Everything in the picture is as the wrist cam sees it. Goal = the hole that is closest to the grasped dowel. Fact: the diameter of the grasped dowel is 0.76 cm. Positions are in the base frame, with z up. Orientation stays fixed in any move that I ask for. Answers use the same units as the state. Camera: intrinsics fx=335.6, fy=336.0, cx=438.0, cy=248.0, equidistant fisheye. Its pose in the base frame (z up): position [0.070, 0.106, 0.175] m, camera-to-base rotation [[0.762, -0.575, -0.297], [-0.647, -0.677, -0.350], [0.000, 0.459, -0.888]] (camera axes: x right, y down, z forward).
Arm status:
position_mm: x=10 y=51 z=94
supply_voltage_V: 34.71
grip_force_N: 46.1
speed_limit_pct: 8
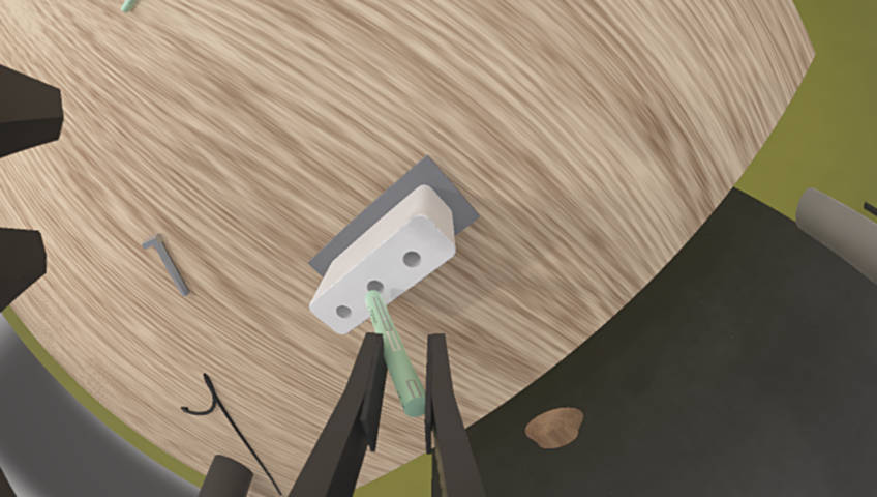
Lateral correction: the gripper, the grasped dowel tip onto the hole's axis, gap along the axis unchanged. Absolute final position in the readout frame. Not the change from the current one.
x=11 y=52 z=94
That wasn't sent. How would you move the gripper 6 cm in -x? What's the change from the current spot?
x=-60 y=0 z=0
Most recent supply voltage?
34.71 V
